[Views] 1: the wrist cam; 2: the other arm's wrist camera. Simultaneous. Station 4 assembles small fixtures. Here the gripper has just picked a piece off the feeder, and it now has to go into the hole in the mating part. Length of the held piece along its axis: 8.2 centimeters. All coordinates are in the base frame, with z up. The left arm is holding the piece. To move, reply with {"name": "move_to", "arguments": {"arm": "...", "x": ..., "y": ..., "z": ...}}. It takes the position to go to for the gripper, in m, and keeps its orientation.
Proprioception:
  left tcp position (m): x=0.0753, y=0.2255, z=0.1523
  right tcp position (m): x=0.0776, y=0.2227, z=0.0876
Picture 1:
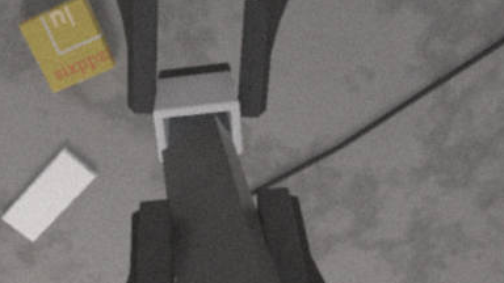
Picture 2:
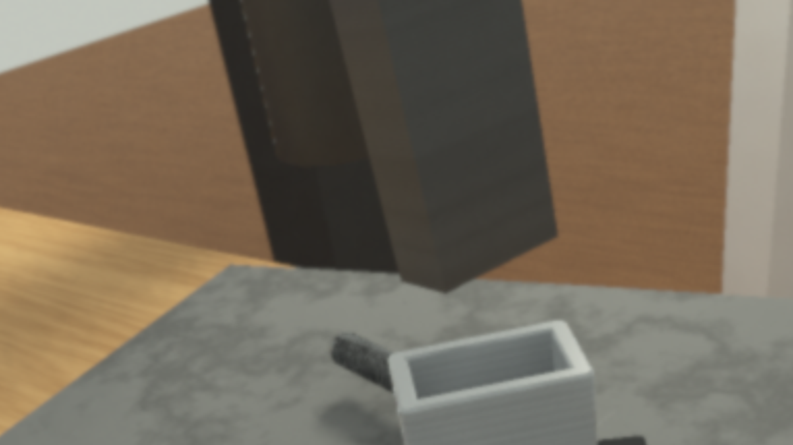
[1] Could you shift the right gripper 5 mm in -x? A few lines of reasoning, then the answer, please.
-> Now at x=0.0776, y=0.2227, z=0.0876
Move by x=-0.0050, y=0.0000, z=0.0000
x: 0.0776 - 0.0050 = 0.0726
y: 0.2227 + 0.0000 = 0.2227
z: 0.0876 + 0.0000 = 0.0876
Answer: {"name": "move_to", "arguments": {"arm": "right", "x": 0.0726, "y": 0.2227, "z": 0.0876}}
